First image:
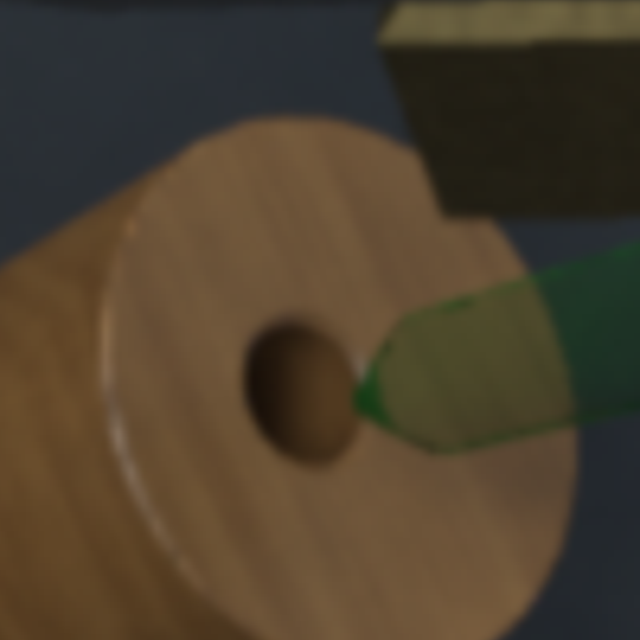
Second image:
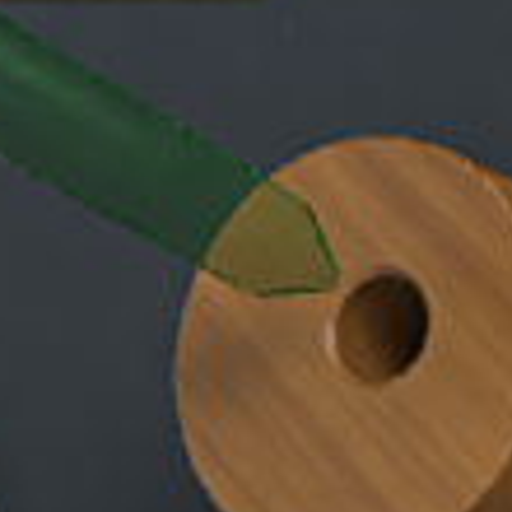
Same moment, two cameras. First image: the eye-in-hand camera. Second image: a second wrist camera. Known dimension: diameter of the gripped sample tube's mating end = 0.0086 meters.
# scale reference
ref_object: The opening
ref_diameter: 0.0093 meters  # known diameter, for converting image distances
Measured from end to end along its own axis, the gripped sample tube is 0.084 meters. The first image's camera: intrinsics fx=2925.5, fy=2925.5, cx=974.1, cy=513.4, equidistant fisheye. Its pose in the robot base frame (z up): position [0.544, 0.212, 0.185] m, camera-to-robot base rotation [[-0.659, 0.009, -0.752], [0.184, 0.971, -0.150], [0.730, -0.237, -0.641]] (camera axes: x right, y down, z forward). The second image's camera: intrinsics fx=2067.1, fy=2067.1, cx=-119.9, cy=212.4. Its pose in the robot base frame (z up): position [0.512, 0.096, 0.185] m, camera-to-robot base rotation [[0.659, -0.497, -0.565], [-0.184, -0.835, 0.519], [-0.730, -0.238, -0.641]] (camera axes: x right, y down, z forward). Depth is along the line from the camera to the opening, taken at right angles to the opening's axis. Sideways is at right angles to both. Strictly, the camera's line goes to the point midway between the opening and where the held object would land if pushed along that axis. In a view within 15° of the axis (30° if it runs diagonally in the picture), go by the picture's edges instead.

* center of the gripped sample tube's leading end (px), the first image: [365, 401]
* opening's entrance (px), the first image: [310, 391]
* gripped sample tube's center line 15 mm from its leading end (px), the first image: [513, 361]
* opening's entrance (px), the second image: [376, 326]
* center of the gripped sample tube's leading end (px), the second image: [329, 278]
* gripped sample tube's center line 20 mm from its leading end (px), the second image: [175, 189]
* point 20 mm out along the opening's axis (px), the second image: [227, 274]
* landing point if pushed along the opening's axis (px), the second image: [375, 296]
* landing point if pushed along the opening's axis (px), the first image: [304, 429]
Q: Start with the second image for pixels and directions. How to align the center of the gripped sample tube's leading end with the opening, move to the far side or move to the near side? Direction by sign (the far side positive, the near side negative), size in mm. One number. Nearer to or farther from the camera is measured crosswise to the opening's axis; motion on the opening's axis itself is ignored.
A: -1.1
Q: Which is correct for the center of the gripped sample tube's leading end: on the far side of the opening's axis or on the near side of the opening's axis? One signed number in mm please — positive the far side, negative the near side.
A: 1.1
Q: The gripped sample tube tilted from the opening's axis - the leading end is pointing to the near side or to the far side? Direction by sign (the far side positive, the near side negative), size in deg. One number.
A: -3
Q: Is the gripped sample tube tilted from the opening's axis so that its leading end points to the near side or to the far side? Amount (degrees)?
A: near side, 3°
